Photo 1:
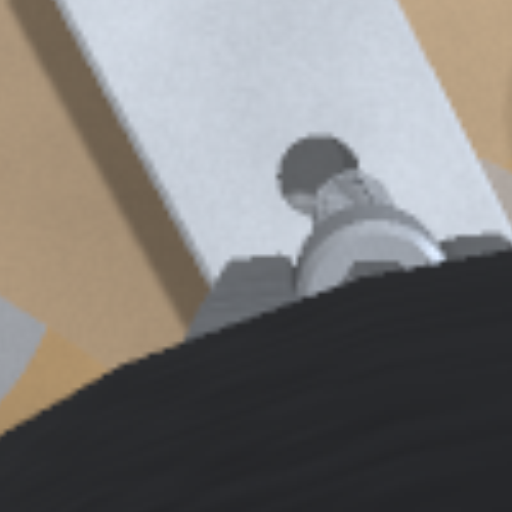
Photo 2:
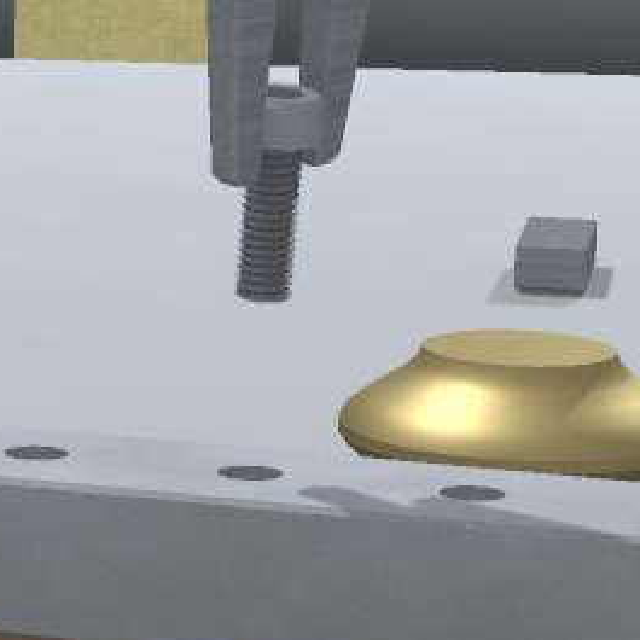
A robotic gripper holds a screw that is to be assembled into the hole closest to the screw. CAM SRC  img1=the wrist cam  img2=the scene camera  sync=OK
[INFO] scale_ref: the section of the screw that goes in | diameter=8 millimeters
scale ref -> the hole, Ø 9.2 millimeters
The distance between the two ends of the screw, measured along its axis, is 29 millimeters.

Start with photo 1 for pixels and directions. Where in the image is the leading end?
(351, 210)
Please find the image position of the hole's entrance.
(319, 176)
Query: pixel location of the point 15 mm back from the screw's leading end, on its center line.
(363, 252)
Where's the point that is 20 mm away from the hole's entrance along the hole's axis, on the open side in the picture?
(342, 195)
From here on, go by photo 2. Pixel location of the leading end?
(262, 295)
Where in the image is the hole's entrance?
(250, 472)
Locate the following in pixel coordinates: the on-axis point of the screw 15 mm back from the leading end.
(271, 190)
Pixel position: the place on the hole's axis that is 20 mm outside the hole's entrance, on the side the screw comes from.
(255, 330)
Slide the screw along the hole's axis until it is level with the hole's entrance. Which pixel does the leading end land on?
(257, 473)
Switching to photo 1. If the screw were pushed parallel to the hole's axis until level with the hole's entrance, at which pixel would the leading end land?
(321, 185)
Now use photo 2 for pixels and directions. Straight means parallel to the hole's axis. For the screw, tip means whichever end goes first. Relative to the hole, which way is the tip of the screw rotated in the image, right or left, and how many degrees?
Left, 2.9 degrees
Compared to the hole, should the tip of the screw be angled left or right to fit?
Right.
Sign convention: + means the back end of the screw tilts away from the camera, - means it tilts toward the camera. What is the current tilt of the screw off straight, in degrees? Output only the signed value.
-7.9
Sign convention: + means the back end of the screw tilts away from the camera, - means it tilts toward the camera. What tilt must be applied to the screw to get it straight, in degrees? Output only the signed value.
+7.9
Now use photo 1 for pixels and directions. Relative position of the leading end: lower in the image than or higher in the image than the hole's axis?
lower
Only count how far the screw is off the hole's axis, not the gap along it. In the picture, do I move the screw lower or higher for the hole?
Move it higher in the picture.
